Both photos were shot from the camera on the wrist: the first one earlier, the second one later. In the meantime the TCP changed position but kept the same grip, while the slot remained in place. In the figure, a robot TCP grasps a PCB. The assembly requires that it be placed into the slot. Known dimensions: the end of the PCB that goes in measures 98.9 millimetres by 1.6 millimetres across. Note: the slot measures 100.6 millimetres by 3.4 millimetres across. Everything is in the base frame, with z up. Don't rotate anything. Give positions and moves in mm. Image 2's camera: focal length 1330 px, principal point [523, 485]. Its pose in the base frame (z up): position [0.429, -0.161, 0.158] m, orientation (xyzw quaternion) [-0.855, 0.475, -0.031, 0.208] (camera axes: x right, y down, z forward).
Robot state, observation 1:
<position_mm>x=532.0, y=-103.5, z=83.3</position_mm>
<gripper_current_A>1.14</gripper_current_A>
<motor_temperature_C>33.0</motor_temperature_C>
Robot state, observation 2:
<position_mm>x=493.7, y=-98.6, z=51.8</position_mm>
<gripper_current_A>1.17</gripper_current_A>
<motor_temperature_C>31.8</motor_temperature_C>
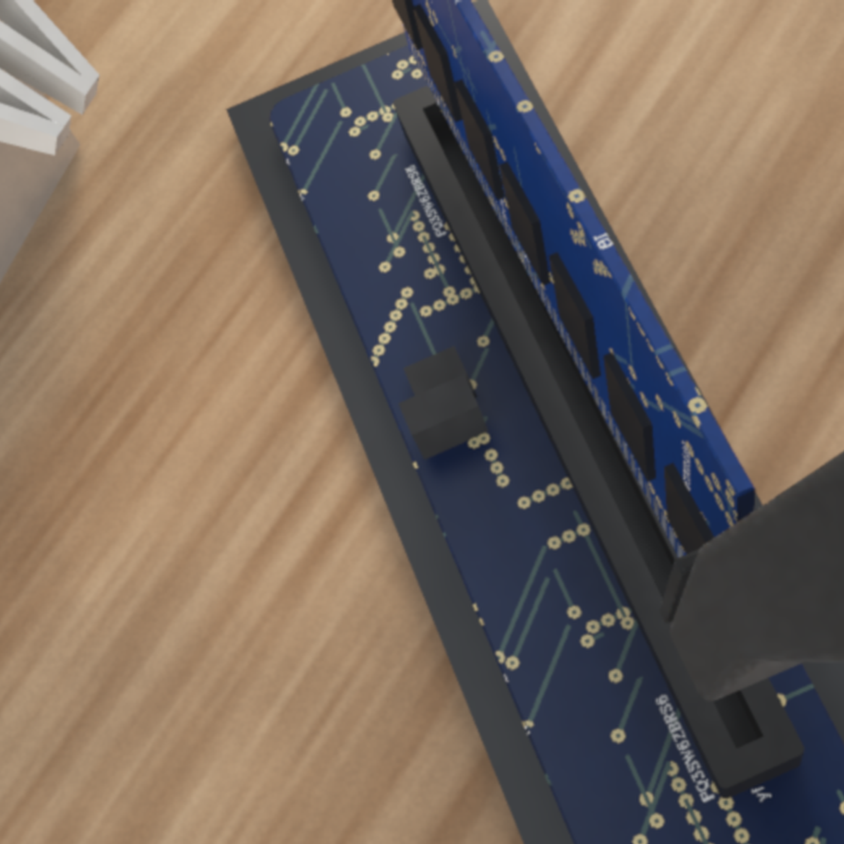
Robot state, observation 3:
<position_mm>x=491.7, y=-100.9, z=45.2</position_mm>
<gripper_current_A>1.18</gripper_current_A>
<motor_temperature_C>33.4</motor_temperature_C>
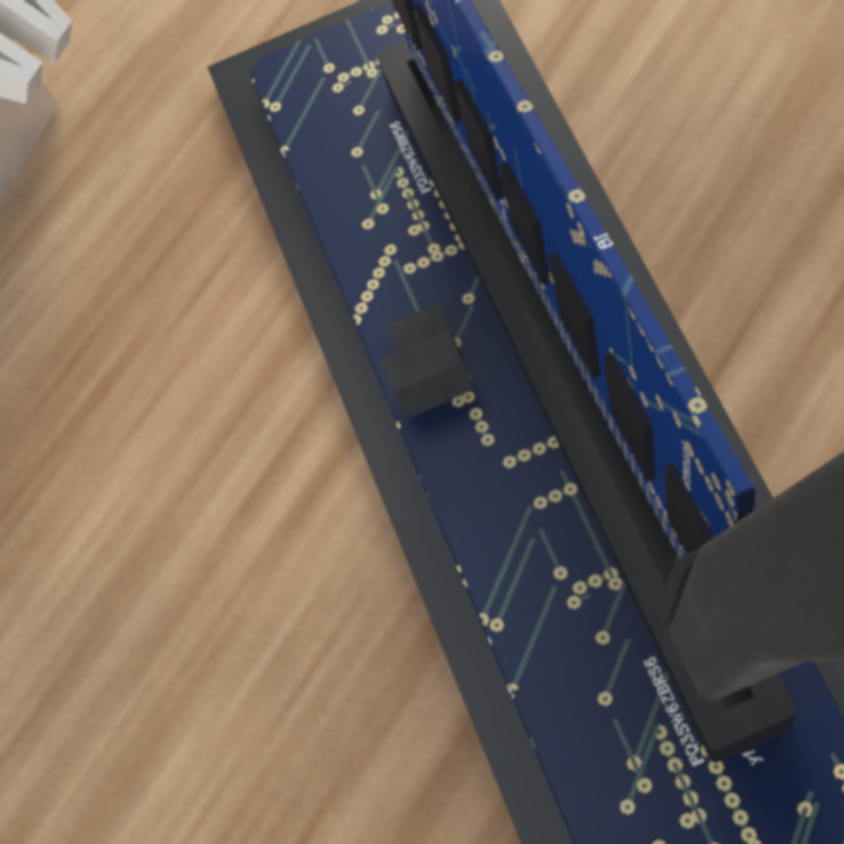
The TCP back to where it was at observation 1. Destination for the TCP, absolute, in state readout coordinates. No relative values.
x=532.0, y=-103.5, z=83.3
